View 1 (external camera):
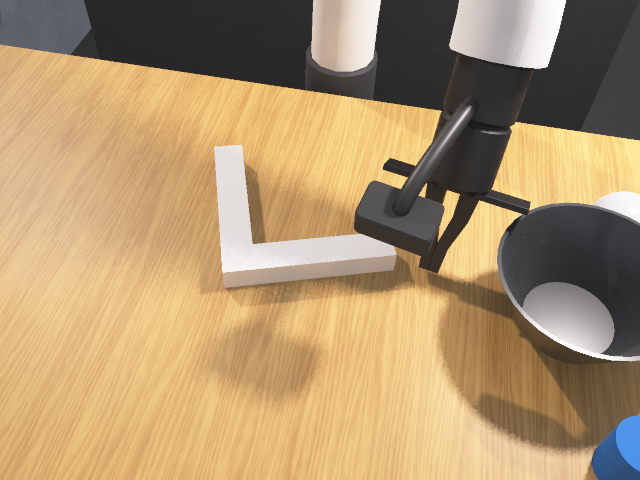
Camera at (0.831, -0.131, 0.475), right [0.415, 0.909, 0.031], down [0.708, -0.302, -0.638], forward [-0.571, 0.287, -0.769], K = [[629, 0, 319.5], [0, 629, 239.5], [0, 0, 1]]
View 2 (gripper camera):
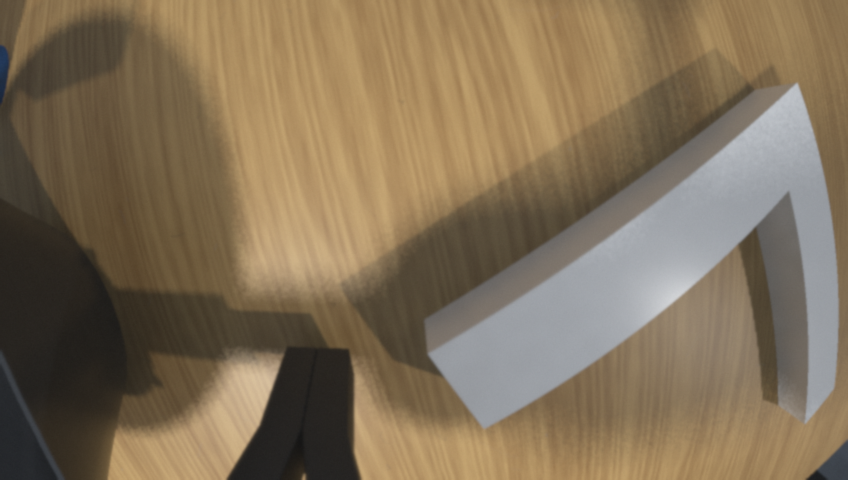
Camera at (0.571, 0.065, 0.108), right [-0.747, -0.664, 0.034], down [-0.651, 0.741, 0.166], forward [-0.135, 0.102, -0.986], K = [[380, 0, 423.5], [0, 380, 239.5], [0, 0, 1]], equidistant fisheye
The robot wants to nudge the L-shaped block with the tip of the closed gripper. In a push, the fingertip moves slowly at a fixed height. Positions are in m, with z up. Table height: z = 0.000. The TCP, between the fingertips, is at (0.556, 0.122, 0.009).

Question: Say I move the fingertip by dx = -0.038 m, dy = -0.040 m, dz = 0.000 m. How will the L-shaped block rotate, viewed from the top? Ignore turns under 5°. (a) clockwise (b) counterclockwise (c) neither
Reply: c
